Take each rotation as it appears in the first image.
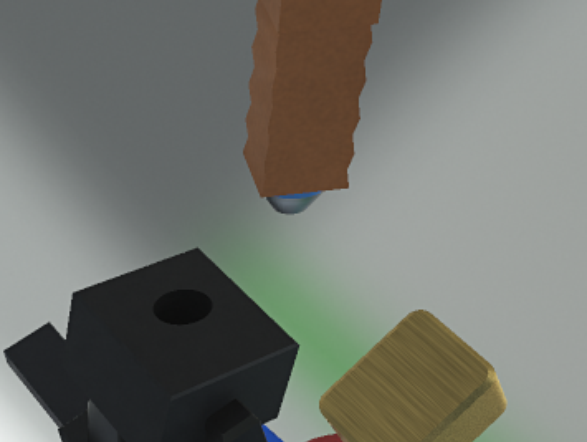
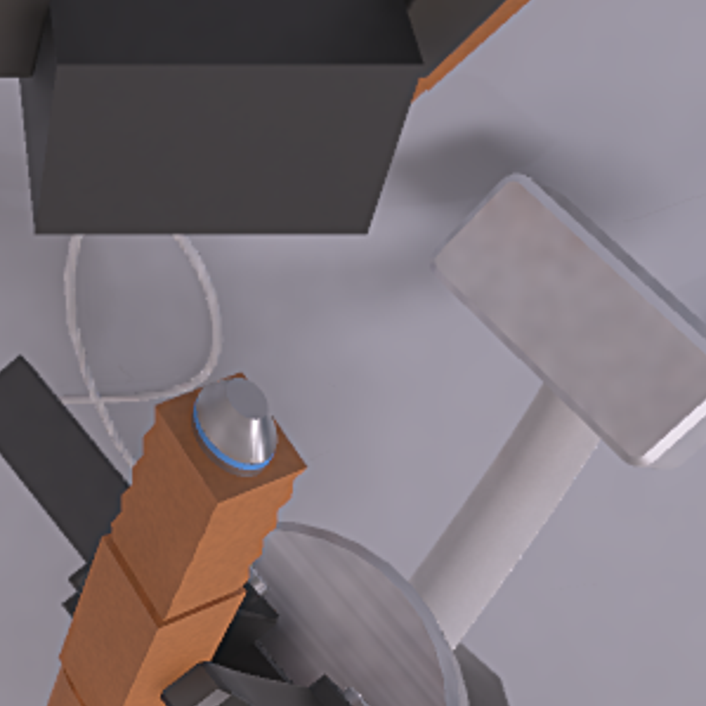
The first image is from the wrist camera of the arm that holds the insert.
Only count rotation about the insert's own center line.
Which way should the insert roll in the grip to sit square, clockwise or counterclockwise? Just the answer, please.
clockwise

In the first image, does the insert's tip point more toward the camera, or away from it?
away

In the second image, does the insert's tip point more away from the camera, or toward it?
toward
